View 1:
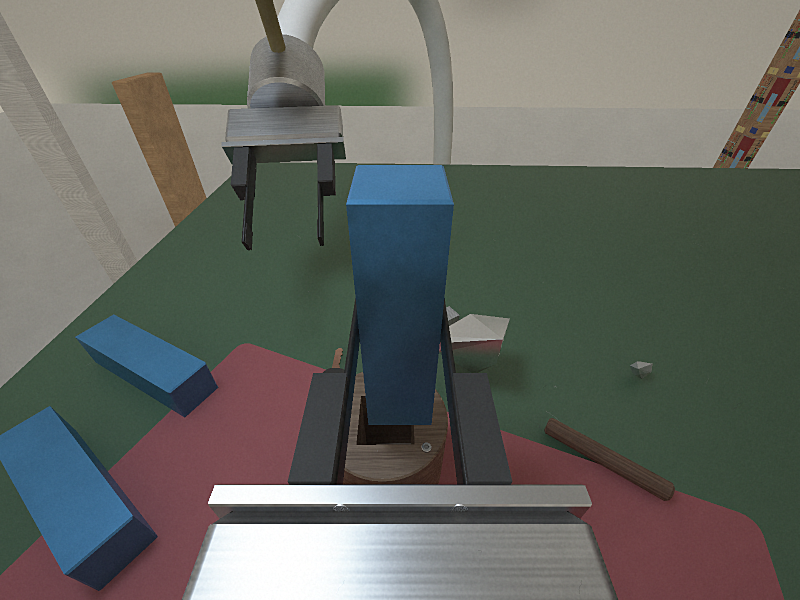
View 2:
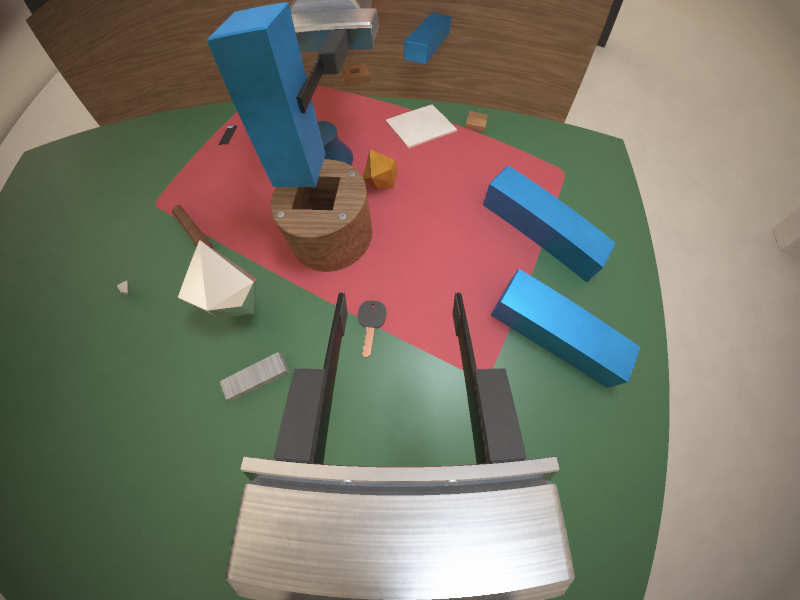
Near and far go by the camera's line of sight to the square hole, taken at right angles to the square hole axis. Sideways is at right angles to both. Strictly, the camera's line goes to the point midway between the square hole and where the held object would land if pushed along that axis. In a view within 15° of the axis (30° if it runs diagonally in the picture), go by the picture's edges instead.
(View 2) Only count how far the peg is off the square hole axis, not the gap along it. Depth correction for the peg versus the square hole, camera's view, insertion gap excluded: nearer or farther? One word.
nearer

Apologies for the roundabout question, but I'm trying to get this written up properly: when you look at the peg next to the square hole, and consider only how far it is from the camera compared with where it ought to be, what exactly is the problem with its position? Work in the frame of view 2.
It's too far from the camera

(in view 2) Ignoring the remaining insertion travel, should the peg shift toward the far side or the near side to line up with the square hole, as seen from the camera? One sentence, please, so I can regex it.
It should shift toward the near side.

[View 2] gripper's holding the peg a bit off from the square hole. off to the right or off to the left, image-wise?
to the left

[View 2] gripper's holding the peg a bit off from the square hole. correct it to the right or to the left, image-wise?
to the right

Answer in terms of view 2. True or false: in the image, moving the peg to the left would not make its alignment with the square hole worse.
False
